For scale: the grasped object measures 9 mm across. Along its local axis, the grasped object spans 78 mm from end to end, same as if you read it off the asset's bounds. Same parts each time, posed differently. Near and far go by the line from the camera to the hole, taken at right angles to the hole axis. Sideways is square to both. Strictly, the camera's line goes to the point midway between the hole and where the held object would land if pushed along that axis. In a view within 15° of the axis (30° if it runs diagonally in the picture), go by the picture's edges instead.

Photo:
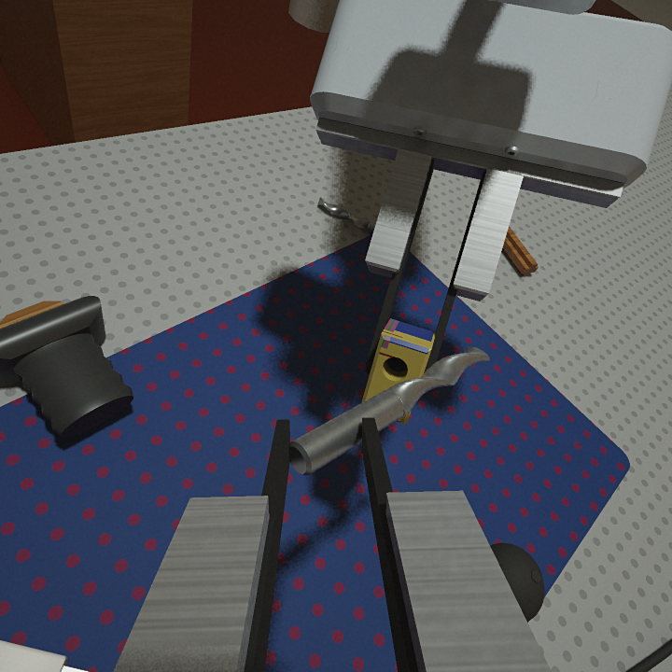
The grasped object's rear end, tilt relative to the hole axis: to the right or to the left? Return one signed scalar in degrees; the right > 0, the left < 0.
-31
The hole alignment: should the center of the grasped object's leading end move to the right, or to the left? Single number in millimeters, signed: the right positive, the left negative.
-26.4
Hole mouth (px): (394, 369)
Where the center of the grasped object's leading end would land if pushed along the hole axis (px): (478, 351)

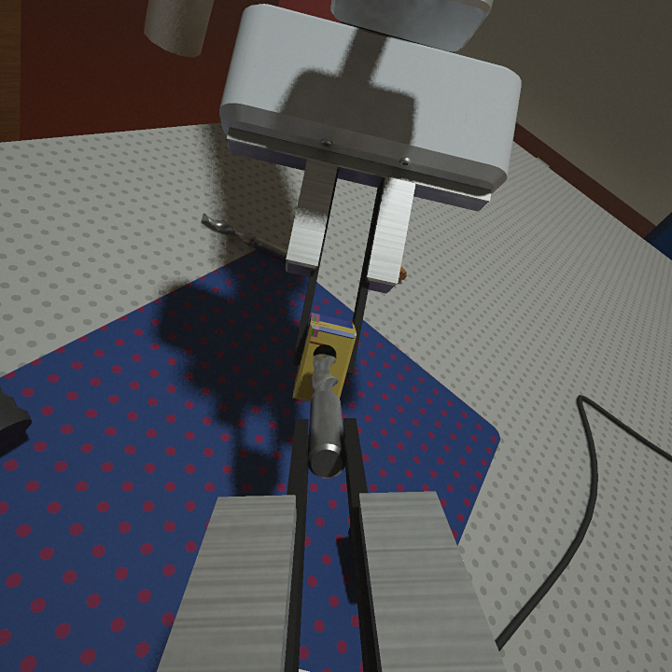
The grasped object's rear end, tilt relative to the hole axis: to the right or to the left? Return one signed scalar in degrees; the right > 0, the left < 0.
0
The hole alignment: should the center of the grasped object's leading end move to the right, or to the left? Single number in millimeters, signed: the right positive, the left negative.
0.1
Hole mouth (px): (324, 355)
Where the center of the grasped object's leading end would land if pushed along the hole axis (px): (324, 355)

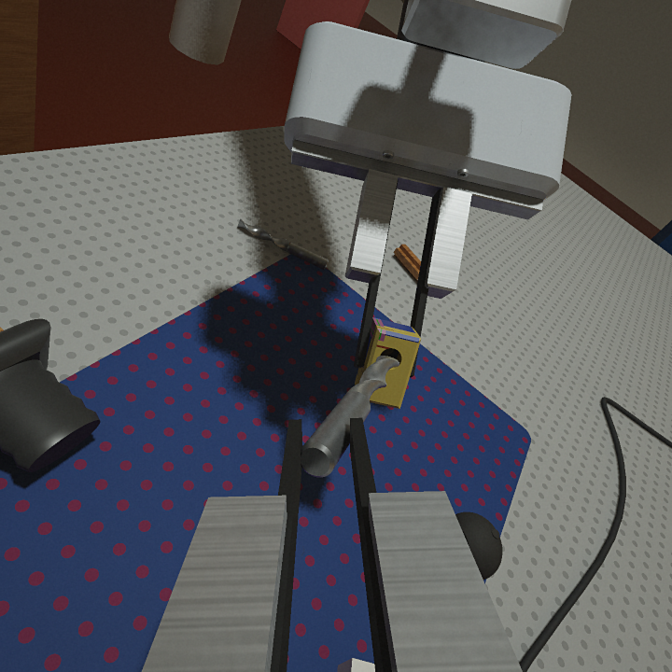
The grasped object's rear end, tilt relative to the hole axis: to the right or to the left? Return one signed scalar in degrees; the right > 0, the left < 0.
-18
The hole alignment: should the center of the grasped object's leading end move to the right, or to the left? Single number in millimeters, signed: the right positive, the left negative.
1.2
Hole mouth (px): (390, 359)
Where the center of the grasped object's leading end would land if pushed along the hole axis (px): (383, 349)

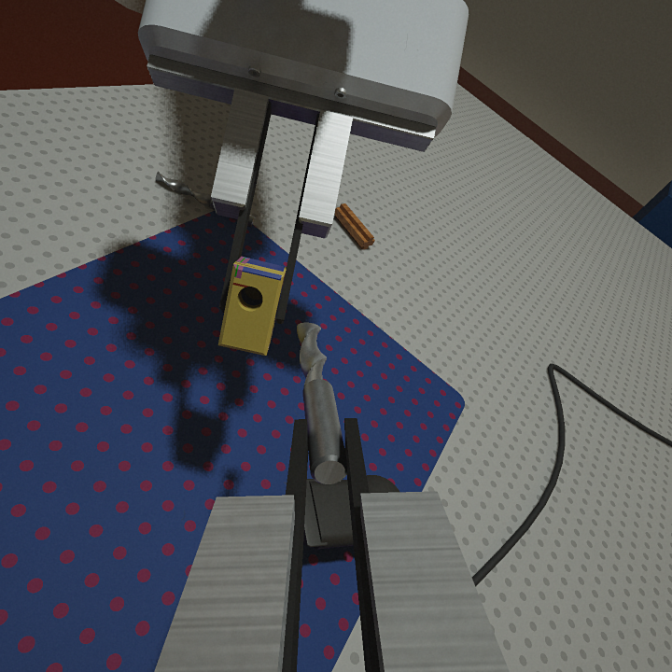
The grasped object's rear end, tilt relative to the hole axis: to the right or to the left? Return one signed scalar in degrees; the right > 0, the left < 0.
4
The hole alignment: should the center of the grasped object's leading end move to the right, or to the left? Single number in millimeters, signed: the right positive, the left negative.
-21.1
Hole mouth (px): (250, 298)
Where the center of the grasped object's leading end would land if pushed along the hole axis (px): (308, 327)

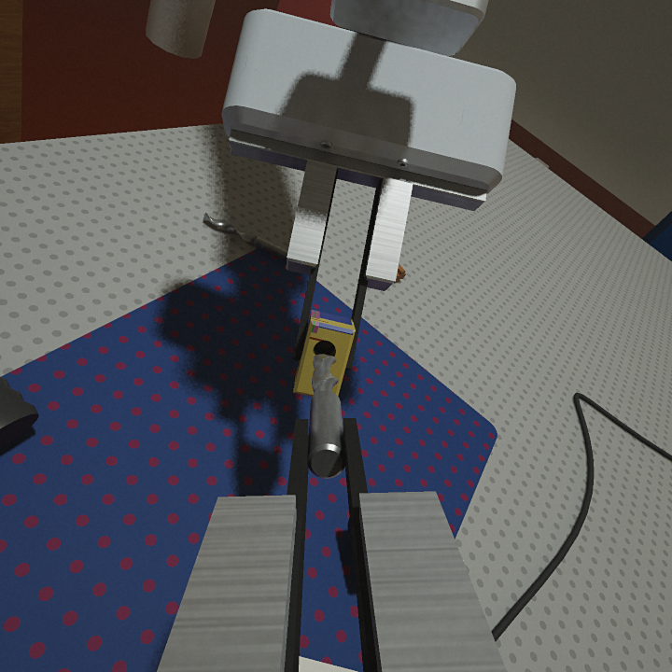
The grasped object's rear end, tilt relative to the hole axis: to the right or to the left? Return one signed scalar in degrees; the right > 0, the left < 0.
0
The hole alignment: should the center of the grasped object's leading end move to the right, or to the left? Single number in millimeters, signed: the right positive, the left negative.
0.0
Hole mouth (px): (324, 351)
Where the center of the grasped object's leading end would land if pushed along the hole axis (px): (324, 351)

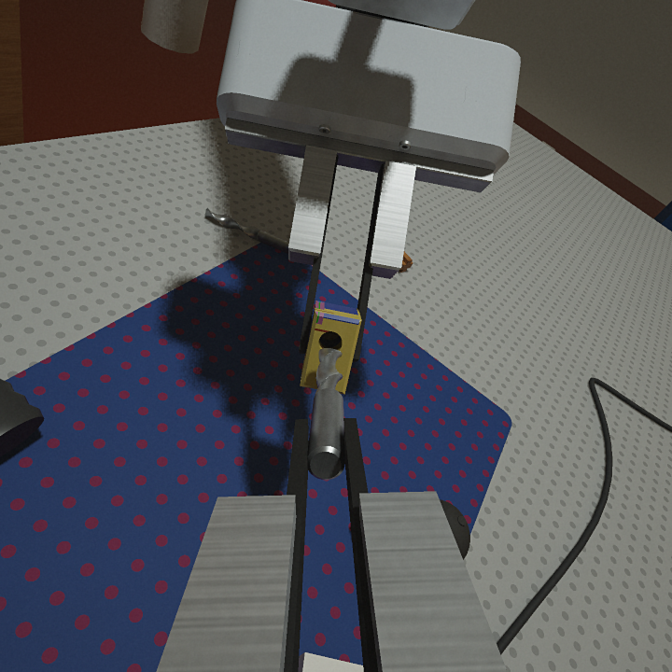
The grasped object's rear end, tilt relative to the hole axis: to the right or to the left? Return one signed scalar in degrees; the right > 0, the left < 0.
-1
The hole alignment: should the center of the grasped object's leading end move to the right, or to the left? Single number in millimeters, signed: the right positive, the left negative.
0.1
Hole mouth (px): (330, 342)
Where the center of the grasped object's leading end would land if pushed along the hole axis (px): (330, 348)

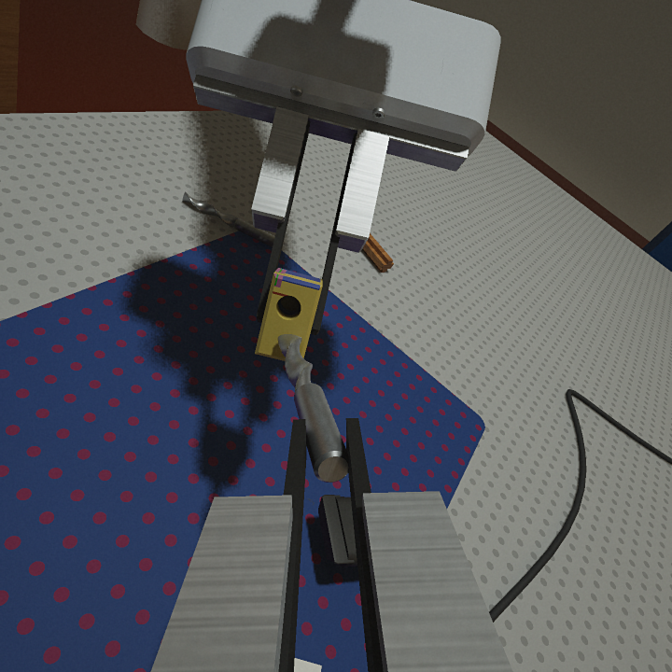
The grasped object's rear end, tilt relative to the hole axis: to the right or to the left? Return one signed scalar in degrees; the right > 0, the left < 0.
11
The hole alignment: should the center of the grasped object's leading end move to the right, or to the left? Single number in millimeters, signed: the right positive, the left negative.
-0.2
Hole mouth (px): (288, 307)
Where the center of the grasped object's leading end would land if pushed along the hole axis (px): (289, 338)
